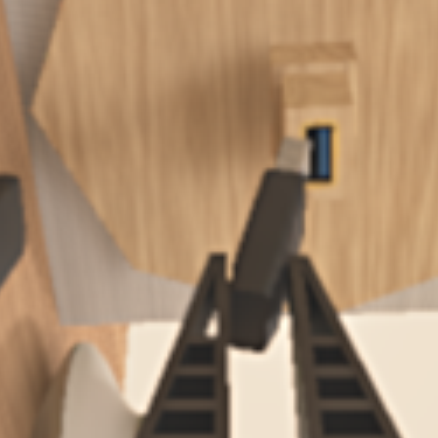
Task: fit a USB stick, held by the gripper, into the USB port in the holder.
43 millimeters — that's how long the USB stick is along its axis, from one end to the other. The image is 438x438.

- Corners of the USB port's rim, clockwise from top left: (305, 125), (333, 124), (333, 183), (305, 184)
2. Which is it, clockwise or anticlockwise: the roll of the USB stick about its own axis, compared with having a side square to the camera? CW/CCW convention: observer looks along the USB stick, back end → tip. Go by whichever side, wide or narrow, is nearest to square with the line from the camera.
Anticlockwise
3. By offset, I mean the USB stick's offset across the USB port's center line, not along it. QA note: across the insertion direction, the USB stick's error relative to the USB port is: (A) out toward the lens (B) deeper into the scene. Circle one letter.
A
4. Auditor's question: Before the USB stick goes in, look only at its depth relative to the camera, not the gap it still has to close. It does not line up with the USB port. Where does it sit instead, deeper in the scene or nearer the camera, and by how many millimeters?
Nearer the camera, 3.6 mm
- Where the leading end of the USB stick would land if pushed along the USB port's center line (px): (292, 141)
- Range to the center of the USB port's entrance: 20.8 cm
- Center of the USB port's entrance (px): (319, 154)
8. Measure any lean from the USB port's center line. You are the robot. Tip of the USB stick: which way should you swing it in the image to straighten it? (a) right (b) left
b
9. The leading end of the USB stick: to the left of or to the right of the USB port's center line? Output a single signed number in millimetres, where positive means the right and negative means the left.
-4.6
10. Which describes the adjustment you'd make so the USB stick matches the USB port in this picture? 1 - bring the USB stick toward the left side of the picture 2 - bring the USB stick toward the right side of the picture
2
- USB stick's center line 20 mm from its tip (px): (275, 232)
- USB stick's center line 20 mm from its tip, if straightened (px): (302, 232)
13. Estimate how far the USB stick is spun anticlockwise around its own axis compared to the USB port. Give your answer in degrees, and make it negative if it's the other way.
-4
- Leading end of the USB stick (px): (295, 166)
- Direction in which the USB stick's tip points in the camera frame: [0.21, -0.59, 0.78]
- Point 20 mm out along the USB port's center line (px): (328, 216)
